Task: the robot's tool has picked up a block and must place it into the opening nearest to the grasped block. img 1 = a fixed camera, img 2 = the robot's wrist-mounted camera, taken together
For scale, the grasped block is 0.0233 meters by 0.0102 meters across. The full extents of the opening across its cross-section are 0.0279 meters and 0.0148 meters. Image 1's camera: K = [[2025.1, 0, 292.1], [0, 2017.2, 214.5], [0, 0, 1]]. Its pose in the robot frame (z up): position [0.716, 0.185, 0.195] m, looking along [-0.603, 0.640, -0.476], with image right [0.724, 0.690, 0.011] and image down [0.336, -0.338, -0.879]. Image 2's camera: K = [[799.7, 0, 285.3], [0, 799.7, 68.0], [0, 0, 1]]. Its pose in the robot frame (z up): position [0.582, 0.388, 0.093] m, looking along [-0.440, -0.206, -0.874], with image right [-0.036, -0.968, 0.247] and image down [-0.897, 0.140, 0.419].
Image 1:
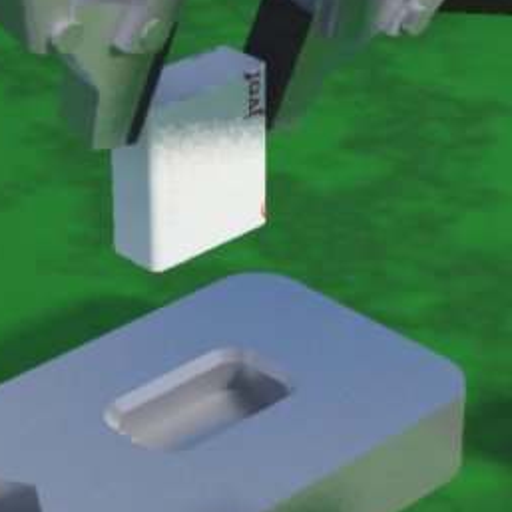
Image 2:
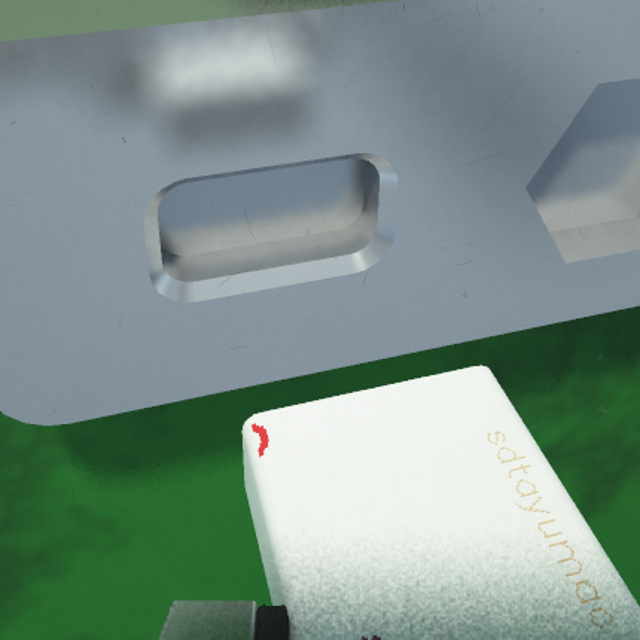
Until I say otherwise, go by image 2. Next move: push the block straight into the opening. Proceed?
Yes. It's lined up and straight, so push it straight in.
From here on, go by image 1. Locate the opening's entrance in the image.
(202, 397)
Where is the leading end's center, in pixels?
(191, 236)
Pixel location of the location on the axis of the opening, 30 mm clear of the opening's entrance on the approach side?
(200, 233)
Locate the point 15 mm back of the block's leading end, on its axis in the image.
(189, 148)
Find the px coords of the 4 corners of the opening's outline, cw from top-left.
(105, 413), (234, 347), (297, 382), (168, 452)
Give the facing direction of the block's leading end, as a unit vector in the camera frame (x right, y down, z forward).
[-0.01, 0.88, 0.48]
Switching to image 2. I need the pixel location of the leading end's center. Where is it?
(368, 426)
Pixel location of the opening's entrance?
(275, 228)
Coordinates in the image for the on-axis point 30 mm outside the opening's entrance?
(354, 427)
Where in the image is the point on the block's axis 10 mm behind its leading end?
(411, 528)
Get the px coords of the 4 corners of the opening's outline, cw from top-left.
(156, 195), (386, 161), (380, 258), (166, 296)
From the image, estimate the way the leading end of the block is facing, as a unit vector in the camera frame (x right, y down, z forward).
[-0.25, -0.42, 0.87]
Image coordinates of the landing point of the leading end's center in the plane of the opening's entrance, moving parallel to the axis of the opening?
(287, 231)
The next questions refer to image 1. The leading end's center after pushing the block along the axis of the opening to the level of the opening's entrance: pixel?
(193, 399)
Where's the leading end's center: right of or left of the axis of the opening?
left
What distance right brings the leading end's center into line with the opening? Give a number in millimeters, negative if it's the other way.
1.5
